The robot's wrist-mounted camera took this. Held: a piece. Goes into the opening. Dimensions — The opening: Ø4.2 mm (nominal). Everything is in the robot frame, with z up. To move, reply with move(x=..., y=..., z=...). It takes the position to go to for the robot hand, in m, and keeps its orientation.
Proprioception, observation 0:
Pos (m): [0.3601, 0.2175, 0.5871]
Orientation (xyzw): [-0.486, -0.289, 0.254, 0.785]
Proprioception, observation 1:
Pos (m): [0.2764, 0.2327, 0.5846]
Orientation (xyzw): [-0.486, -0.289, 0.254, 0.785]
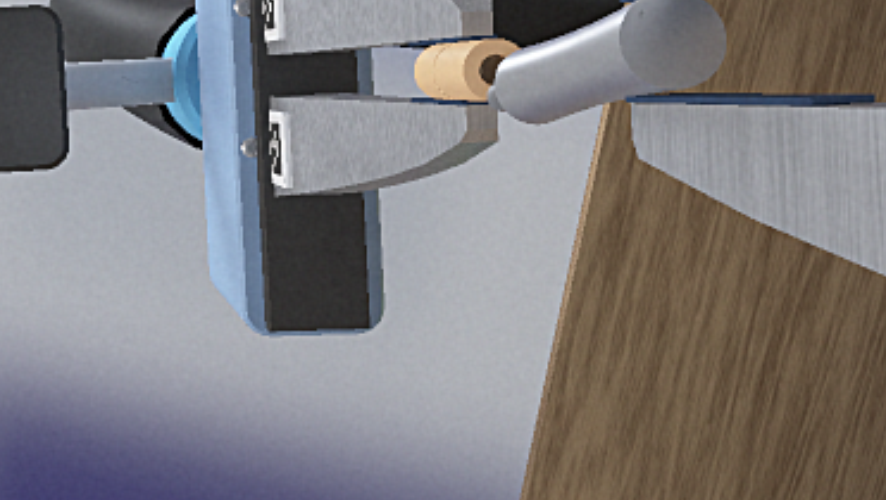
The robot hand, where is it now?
[0.2764, 0.2327, 0.5846]
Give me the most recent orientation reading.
[-0.486, -0.289, 0.254, 0.785]
